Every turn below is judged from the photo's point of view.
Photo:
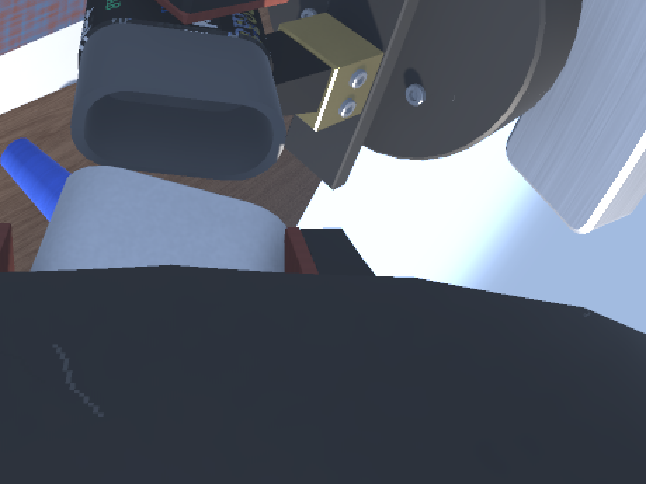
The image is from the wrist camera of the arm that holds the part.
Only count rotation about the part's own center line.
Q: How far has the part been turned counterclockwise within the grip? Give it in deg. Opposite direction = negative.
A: -7
